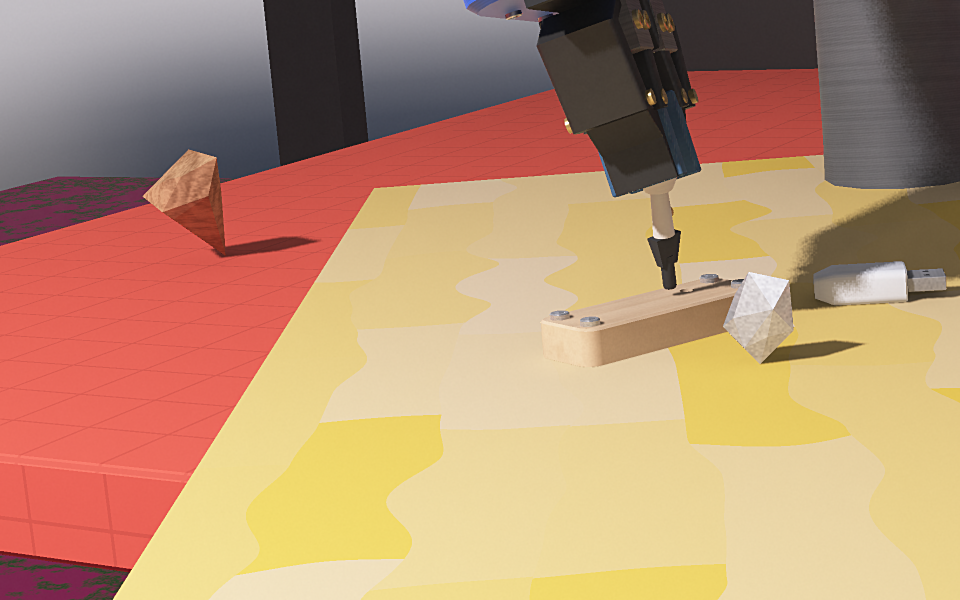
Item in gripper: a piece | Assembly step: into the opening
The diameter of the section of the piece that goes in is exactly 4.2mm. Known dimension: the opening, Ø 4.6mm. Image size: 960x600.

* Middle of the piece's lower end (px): [670, 287]
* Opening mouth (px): [686, 290]
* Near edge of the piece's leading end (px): [670, 289]
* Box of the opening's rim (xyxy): [679, 288, 694, 291]
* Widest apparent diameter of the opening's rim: 15 px
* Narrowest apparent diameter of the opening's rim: 3 px
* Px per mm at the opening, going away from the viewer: 0.7
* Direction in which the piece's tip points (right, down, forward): [0.14, 0.91, 0.39]
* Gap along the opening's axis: 3 mm
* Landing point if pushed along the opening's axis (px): [670, 296]
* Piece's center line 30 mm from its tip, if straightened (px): [663, 190]

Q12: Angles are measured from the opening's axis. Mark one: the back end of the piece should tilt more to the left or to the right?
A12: right

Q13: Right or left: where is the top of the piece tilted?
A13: left

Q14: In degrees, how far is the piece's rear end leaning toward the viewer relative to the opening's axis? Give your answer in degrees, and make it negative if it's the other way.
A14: 11.2

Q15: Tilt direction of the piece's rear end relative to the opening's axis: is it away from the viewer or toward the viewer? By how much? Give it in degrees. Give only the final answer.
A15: Toward, 11.2°

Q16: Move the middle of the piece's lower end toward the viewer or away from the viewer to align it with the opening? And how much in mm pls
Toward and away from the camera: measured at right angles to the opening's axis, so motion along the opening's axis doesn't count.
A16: Away, 7 mm

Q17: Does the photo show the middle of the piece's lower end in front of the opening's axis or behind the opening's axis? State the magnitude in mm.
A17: In front, 7 mm
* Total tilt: 11.5°
